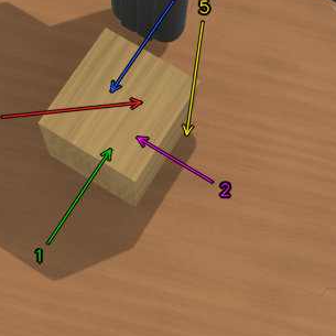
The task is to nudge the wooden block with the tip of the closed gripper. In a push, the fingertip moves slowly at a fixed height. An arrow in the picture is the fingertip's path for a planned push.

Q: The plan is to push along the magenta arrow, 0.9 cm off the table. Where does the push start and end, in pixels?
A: From [212, 182] to [137, 137]

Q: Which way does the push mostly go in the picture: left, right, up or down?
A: left

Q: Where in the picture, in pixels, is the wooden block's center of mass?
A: [120, 120]

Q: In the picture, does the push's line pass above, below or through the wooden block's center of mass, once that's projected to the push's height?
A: Through it

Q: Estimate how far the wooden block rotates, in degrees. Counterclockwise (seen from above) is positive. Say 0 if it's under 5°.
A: 0
